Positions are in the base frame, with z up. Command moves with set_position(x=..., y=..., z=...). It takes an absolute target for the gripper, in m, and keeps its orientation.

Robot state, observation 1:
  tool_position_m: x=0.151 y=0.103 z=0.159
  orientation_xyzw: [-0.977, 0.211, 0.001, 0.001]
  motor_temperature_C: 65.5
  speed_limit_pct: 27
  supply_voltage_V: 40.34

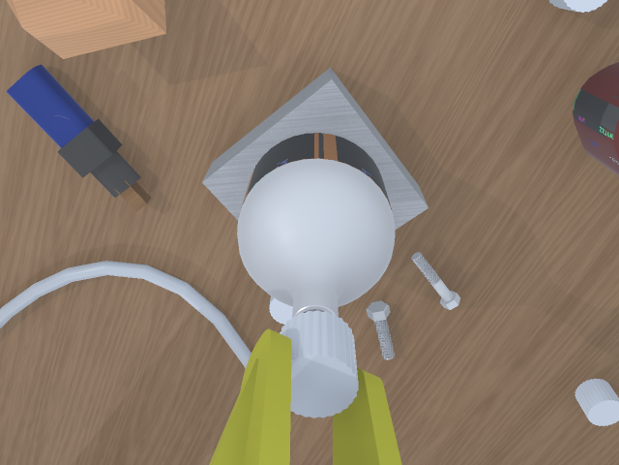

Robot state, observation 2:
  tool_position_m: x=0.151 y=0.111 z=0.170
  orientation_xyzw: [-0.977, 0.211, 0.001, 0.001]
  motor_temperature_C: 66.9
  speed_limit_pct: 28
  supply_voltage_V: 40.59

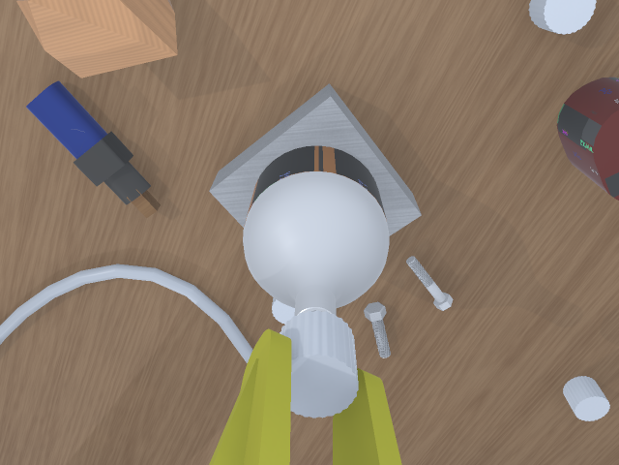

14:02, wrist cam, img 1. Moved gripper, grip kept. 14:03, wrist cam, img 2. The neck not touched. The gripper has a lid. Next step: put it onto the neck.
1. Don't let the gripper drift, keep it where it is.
set_position(x=0.151, y=0.111, z=0.170)

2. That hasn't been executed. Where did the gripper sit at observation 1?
x=0.151 y=0.103 z=0.159
